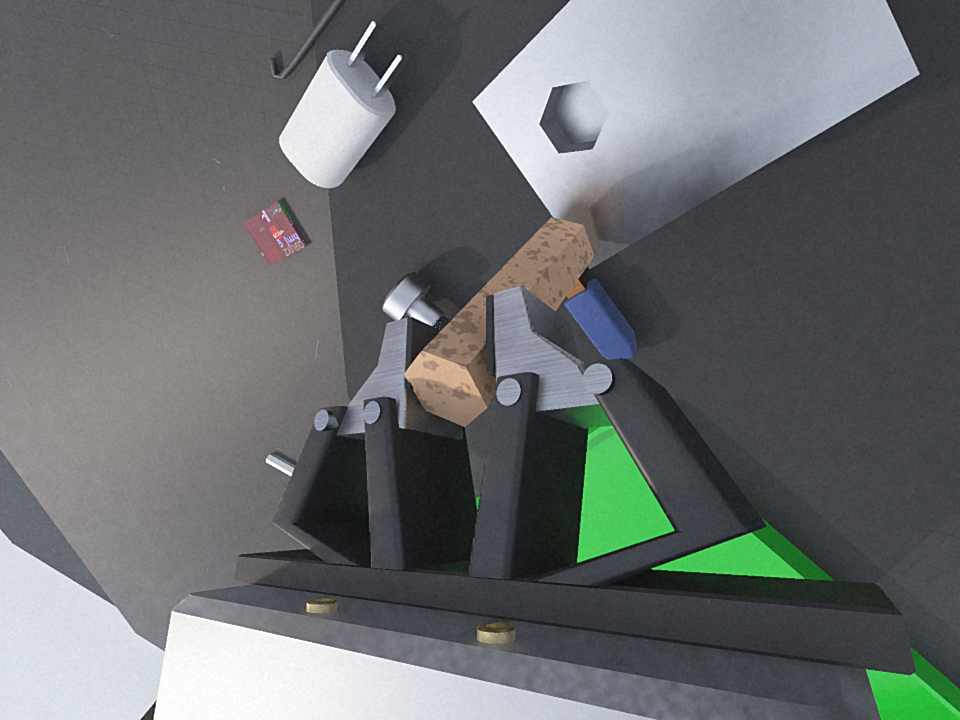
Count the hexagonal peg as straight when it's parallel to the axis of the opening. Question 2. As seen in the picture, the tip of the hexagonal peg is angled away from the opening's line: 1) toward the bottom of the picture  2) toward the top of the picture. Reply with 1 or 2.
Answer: 2

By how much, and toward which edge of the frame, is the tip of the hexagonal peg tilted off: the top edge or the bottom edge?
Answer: 5° toward the top edge

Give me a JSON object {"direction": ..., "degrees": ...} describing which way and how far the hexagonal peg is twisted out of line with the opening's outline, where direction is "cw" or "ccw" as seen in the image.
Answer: {"direction": "cw", "degrees": 16}

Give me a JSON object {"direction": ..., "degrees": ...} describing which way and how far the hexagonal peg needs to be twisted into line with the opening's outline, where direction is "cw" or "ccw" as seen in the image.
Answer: {"direction": "ccw", "degrees": 16}

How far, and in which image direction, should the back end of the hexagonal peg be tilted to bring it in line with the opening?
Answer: 5° to the right

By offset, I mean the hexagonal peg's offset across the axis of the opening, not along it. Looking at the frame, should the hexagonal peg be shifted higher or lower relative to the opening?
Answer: Higher

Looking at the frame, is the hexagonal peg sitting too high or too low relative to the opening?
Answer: Too low

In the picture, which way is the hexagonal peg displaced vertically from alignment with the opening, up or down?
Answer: Down
